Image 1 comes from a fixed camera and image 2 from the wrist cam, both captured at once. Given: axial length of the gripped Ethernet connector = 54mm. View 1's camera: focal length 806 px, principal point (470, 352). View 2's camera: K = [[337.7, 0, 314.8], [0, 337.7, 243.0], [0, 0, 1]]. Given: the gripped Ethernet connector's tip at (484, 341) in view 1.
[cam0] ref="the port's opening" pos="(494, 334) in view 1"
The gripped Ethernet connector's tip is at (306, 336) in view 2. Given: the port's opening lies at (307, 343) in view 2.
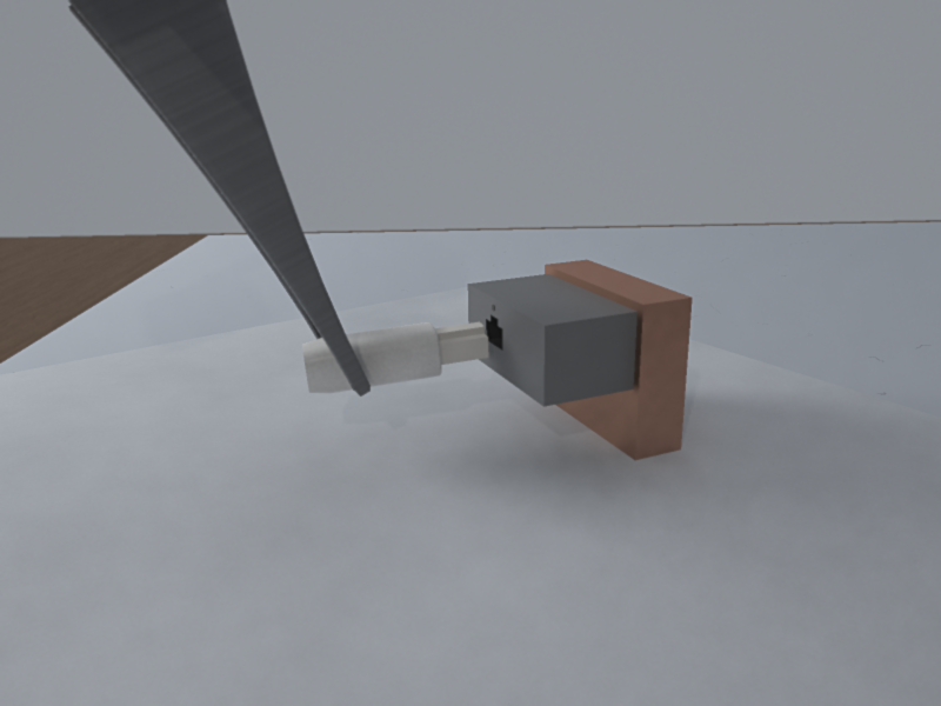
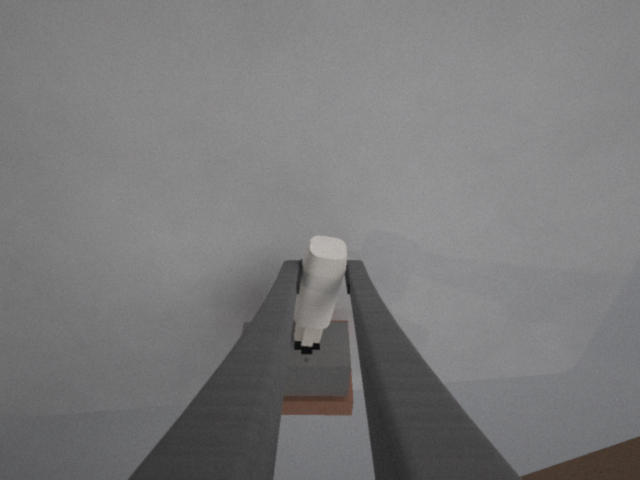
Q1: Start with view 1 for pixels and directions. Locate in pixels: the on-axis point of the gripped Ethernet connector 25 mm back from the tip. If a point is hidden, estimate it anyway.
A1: (403, 353)

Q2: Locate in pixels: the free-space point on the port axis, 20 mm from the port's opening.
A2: (433, 343)

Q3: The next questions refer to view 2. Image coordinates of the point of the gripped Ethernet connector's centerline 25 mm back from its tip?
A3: (315, 300)

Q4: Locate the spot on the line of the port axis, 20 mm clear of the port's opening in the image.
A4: (305, 317)

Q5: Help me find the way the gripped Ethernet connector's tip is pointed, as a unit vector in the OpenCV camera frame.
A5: [-0.16, 0.77, 0.61]

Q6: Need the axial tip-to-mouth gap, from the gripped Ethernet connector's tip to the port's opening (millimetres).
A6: 3 mm

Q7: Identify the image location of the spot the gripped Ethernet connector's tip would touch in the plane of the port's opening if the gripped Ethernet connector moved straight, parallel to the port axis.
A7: (307, 340)

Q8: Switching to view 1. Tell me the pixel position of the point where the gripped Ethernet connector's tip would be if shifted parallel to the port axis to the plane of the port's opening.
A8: (494, 339)

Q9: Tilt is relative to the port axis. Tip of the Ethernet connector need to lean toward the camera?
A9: No

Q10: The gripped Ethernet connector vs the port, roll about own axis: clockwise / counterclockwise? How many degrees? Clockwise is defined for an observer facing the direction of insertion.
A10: 0°

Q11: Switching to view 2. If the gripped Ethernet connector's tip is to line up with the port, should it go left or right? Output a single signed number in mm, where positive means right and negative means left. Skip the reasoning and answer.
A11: 0
